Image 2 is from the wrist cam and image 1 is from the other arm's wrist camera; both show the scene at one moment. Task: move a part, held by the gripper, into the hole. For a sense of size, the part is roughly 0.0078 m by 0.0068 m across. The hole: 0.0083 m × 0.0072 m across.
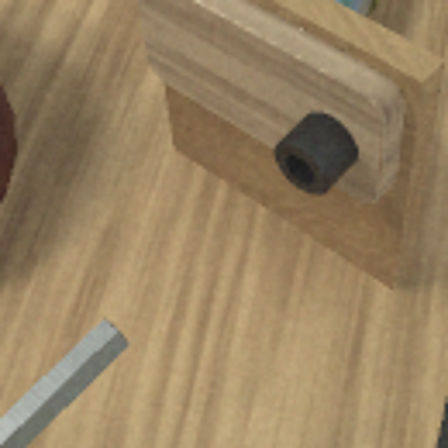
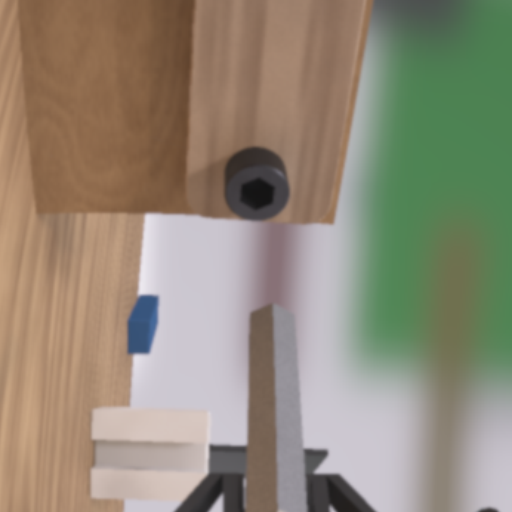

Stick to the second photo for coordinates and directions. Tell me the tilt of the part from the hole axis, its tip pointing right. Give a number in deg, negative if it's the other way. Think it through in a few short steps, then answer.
Tip at [271, 322]
30 mm back along its center line: [274, 463]
If it were straight, that would be at [284, 470]
The difference has a component of 9.0 px left
At about 8.2 px/mm, that's 9.0 / 8.2 = 1.1 mm
Its rear end leans asin(1.1 / 30) = 2° that way, so its tip points right
So: 2
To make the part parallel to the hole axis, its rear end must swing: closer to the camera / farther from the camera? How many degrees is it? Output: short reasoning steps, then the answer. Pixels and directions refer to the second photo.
If it were straight, the part would be seen about 37° from end-on
It's seen about 35° from end-on
Its rear end leans 37 - 35 = 2° closer to the camera, so its tip points farther from the camera
So: Farther, 2 deg
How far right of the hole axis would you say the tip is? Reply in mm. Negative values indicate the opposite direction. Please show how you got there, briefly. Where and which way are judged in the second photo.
Tip at [271, 322], hole at [257, 194]
Gap along the axis ≈ 50.6 mm
Pushed straight in, it lands at [257, 181]
Its miss has a component of 1.5 px right
Scale that way ≈ 4.72 px/mm
Offset = 1.5 / 4.72 = 0.3 mm
So: 0.3
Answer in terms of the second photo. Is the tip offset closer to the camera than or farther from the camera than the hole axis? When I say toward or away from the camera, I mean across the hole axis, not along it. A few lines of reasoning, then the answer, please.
The second photo: tip at [271, 322], hole at [257, 194]
The first photo: tip at [116, 332], hole at [300, 169]
Let g be the gap along the axis, d the offset away from the second photo's camera, and s the offset to the right in the second photo
s ≈ 0.3 mm
In the second photo it looks 19.8 mm out along the axis: 0.44 g + 0.9 d = 19.8
In the first photo it looks 44.9 mm out along the axis: 0.87 g - 0.29 d - 0.39 s = 44.9
Solving: g = 50.8 mm, d = -2.8 mm
So: Closer
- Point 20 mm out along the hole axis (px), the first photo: [235, 233]
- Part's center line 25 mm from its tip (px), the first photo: [19, 426]
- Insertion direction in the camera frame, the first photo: [0.61, -0.66, 0.43]
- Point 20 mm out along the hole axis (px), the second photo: [261, 239]
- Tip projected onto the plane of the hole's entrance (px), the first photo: [288, 163]
